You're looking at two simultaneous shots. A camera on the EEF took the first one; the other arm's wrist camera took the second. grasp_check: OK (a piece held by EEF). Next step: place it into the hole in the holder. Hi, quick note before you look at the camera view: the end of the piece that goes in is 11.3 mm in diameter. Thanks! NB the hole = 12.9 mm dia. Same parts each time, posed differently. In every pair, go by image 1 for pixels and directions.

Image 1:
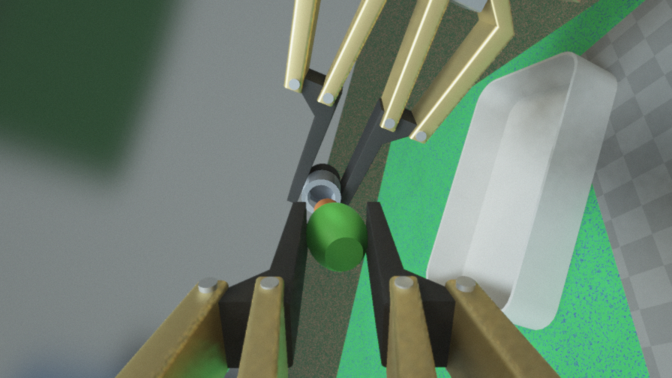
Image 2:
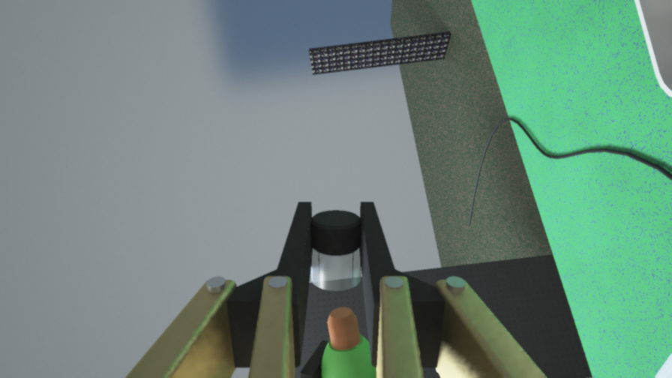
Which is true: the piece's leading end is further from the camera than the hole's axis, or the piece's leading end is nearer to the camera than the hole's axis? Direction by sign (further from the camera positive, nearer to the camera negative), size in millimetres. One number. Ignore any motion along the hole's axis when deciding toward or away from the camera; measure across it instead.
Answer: -1.3
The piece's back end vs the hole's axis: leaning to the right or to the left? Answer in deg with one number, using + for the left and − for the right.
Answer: -10
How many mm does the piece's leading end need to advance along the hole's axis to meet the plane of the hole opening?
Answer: 13.5 mm

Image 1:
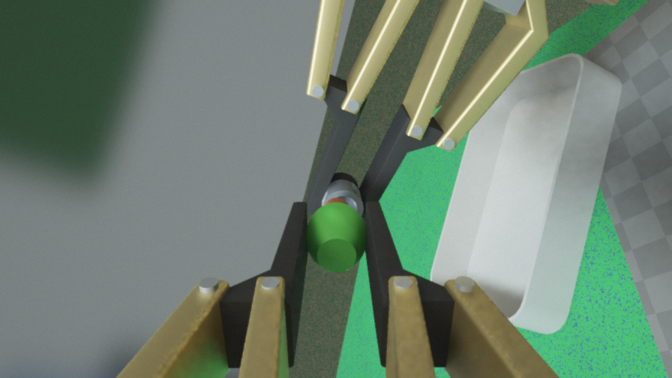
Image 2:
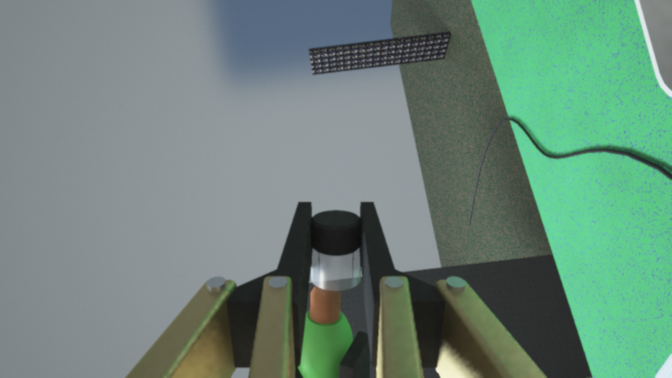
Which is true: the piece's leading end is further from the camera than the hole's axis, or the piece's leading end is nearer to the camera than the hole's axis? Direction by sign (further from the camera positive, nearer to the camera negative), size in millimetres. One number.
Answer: -3.0
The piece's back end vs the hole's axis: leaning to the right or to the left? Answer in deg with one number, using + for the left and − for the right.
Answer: 2
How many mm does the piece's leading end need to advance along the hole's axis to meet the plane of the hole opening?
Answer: 2.9 mm

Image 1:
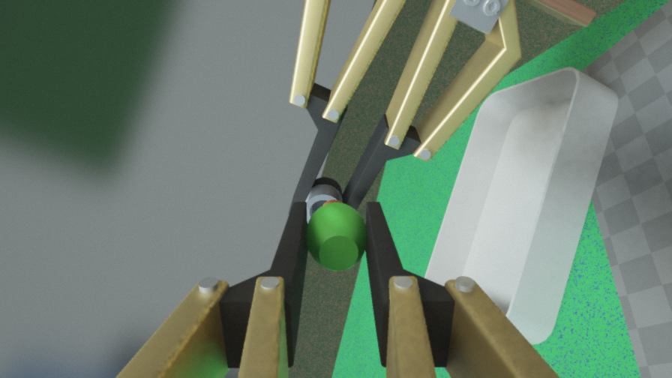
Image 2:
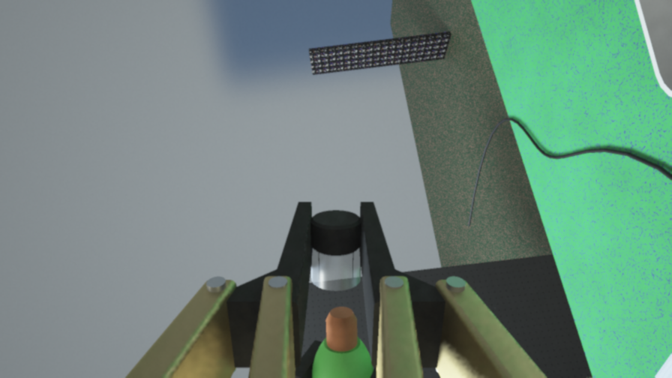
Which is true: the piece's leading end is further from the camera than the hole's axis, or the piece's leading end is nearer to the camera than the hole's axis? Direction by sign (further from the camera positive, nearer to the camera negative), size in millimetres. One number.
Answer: -6.5
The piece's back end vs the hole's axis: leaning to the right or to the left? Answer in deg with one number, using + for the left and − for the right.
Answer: -3
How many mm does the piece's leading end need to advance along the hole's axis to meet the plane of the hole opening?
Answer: 9.6 mm

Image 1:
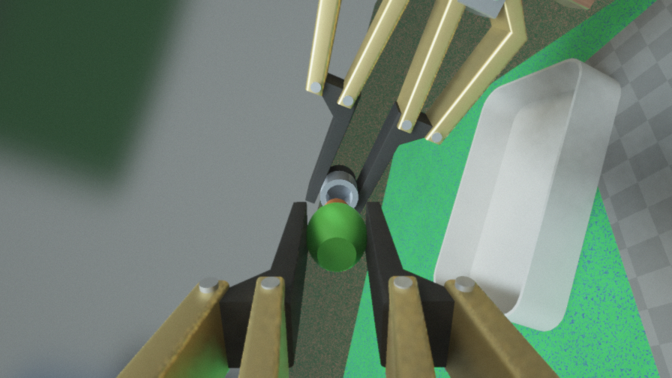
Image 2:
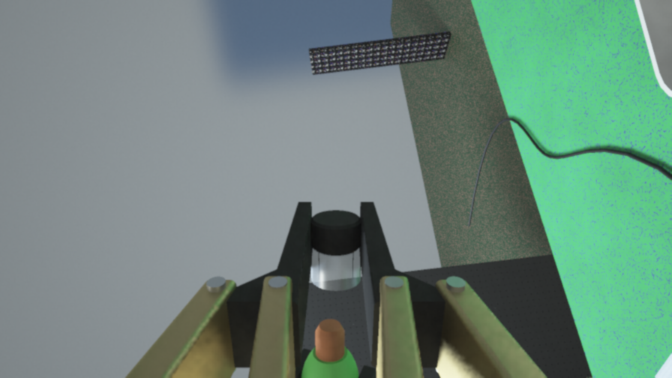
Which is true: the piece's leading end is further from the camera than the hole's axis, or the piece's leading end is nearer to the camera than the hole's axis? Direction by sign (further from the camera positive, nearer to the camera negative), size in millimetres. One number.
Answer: -2.8
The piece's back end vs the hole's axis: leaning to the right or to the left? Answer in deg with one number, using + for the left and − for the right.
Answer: 0
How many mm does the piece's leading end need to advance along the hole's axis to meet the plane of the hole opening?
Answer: 18.9 mm

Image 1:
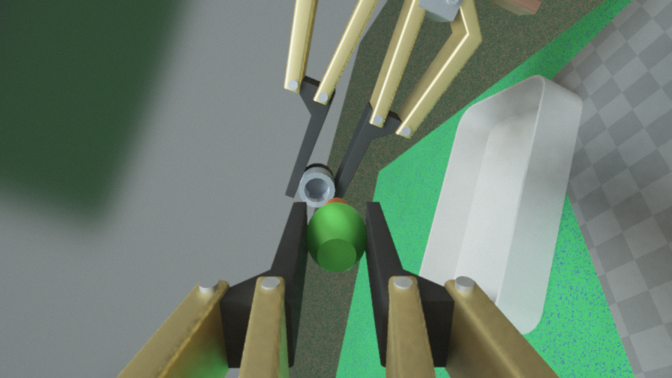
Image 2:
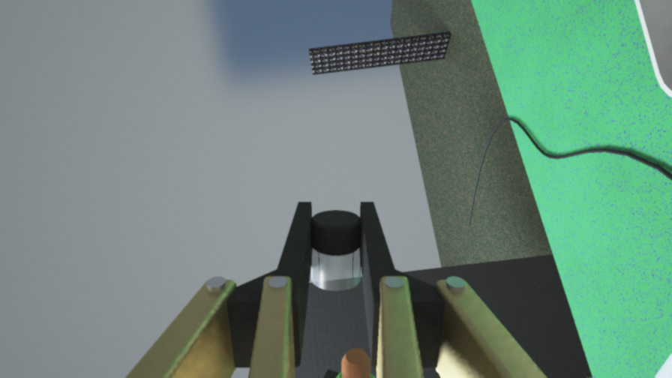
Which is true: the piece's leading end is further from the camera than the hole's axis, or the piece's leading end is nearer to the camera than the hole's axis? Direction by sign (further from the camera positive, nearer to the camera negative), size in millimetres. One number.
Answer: -1.3
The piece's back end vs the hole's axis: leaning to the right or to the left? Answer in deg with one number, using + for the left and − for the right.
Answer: 2
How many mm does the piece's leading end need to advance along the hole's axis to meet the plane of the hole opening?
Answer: 30.7 mm
